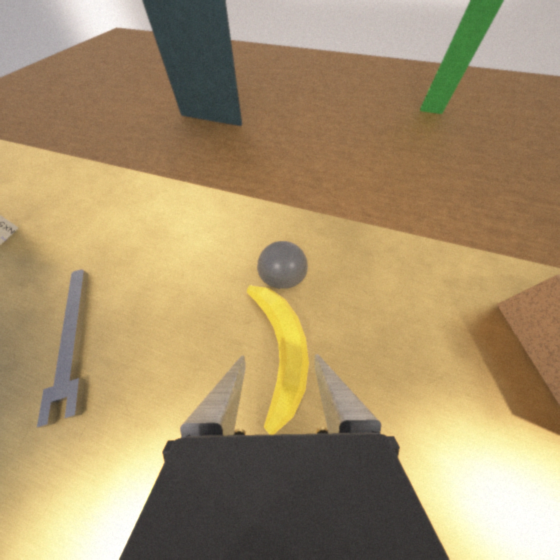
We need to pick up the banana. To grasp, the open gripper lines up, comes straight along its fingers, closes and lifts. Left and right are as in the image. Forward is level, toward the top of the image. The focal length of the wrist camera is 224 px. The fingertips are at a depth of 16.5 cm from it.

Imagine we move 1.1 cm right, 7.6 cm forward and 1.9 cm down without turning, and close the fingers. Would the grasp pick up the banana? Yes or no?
No
